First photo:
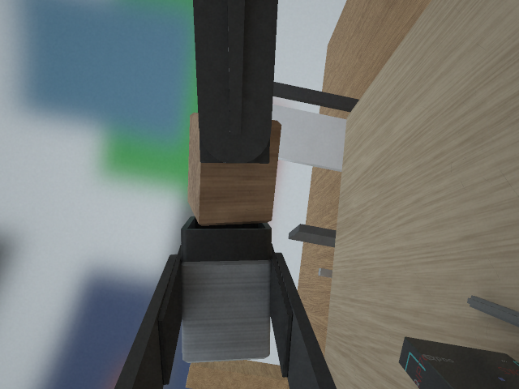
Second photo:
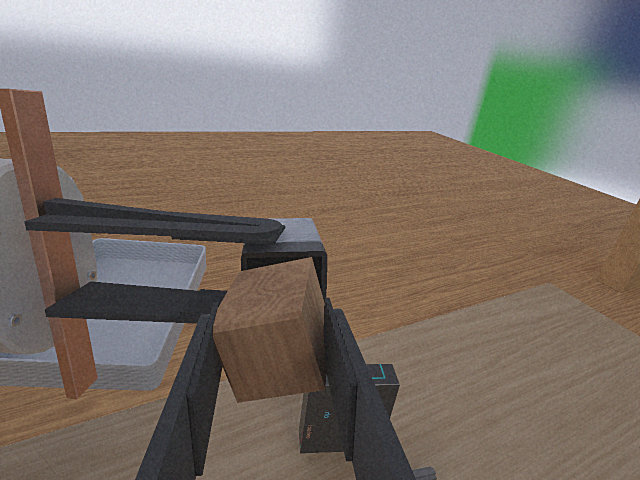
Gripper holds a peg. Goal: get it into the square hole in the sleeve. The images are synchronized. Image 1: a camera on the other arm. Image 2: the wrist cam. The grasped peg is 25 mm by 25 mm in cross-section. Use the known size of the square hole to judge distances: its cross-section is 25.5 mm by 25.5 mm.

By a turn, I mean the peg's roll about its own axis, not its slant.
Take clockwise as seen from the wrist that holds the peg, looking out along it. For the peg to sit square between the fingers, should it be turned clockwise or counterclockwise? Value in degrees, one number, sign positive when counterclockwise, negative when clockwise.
-15

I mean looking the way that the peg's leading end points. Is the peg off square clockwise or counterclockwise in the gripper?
counterclockwise

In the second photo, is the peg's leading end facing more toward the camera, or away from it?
away
